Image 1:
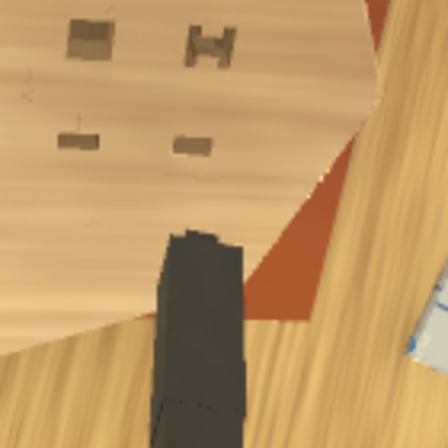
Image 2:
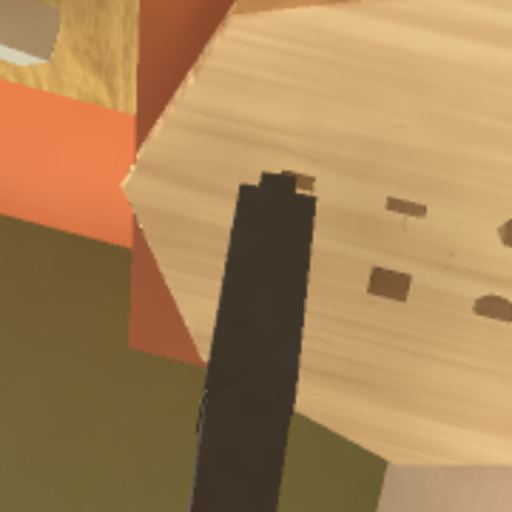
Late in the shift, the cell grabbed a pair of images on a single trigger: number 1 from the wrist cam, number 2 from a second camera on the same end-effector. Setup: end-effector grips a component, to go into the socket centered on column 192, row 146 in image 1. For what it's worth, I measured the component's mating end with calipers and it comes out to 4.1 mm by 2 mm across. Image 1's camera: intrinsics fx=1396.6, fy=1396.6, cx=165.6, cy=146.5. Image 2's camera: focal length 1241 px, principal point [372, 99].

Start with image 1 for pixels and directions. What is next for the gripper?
Swing the component's back end 8.5° right and 3.6° away from the camera, pivoting on its tip. Twist it 3.9° counterclockwise, as seen from its back end. Move the component 2 mm right and 7 mm towards the camera. Then push it straight in.
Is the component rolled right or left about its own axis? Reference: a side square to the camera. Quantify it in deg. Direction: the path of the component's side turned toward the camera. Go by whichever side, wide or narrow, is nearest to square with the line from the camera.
Hard to tell from this view: somewhere between 8.0° right and 35.0° right. I'd look again from closer, or from another side.
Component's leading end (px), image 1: [200, 238]
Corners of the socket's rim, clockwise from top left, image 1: [175, 136], [212, 138], [209, 155], [172, 154]
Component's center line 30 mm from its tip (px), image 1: [197, 413]
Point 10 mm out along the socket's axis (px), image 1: [204, 194]
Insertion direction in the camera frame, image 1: [-0.13, -0.56, 0.82]
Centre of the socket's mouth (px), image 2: [296, 180]
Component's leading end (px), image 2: [278, 180]
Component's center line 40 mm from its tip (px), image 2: [235, 484]
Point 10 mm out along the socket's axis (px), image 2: [275, 236]
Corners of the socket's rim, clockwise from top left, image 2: [278, 168], [315, 177], [313, 192], [277, 183]
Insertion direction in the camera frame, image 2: [0.19, -0.60, 0.78]
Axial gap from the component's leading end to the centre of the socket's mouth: 9 mm
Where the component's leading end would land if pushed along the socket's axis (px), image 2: [296, 133]
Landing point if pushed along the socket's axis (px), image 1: [190, 196]
